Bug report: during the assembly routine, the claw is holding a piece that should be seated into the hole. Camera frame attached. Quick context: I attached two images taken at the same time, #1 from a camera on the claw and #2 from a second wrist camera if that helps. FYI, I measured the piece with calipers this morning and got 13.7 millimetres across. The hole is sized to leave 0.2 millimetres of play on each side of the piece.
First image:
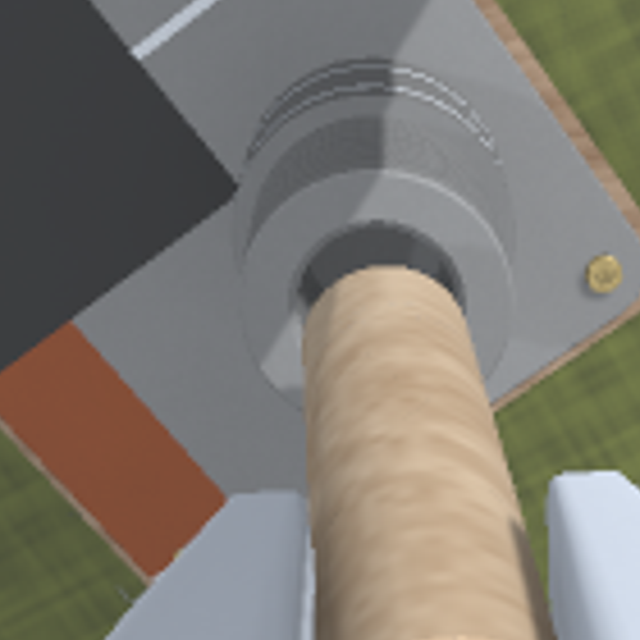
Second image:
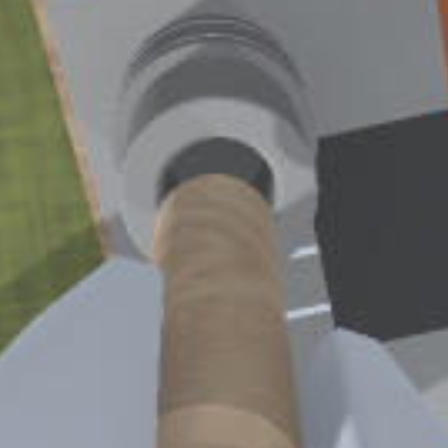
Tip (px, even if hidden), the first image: (384, 338)
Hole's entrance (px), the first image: (377, 307)
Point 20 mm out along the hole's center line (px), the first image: (379, 387)
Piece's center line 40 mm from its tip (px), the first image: (421, 562)
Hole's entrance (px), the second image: (219, 194)
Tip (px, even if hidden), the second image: (215, 227)
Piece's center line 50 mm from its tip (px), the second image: (211, 422)
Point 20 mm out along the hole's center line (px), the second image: (224, 253)
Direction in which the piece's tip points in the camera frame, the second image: [-0.03, -0.37, 0.93]
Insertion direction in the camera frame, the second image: [-0.06, -0.40, 0.91]
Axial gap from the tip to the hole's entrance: 10.4 mm
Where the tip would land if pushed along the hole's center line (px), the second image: (213, 198)
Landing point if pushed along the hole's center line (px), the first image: (382, 299)
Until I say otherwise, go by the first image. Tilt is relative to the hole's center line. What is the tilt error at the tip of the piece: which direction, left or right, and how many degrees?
Left, 2°
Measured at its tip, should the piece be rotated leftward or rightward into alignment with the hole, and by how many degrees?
Rightward, 2°
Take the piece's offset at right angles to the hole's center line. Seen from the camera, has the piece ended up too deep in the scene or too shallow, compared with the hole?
Too shallow
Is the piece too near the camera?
Yes
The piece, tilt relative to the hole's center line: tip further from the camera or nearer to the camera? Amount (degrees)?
Nearer, 1°
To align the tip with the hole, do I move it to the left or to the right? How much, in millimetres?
Left, 0.5 mm
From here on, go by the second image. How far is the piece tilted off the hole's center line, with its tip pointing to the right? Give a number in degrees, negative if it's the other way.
1
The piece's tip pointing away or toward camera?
away
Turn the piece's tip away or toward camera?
toward
